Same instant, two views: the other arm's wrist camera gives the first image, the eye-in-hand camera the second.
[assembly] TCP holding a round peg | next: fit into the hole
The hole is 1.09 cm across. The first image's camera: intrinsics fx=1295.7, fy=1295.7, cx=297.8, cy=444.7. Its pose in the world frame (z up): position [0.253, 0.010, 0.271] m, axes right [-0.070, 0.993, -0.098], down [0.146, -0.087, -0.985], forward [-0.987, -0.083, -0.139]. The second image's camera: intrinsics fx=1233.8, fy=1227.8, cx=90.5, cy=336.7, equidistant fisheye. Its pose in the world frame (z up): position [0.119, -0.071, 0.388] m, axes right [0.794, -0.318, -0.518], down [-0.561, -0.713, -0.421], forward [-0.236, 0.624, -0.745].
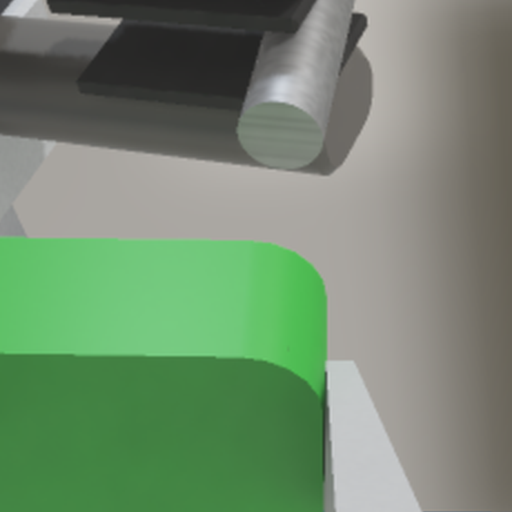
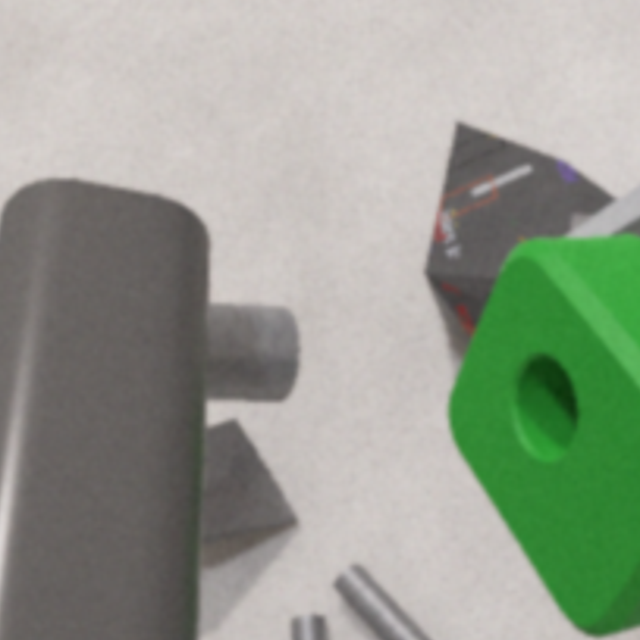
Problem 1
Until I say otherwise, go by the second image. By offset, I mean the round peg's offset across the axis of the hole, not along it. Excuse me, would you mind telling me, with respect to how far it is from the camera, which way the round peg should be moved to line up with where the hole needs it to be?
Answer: Nearer the camera

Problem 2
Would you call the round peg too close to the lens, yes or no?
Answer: No

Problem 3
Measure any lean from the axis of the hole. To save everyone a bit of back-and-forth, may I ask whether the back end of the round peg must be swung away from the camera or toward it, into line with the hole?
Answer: Toward

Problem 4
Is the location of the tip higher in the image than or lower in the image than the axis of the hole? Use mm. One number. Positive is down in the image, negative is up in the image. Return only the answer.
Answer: -9

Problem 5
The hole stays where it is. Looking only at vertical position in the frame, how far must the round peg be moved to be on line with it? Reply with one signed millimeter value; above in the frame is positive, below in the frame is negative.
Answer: -9 mm
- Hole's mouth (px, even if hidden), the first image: [168, 330]
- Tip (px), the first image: [280, 136]
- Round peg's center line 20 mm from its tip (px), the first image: [308, 25]
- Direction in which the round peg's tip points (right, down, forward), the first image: [-0.16, 0.80, -0.57]
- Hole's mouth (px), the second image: [543, 407]
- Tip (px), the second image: [280, 354]
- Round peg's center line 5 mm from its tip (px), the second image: [234, 352]
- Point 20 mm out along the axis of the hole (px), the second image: [386, 428]
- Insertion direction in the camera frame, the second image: [0.95, -0.08, 0.30]
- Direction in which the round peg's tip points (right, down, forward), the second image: [0.97, 0.04, 0.24]
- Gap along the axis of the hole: 28 mm
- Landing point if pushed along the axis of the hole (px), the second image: [505, 332]
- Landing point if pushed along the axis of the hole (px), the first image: [266, 317]

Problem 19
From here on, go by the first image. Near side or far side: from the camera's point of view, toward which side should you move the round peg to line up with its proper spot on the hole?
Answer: Far side

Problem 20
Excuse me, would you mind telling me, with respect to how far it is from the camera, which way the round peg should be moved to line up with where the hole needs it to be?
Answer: Farther from the camera

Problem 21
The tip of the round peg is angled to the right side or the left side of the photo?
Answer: It is angled to the left side.

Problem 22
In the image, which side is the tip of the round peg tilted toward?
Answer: Left
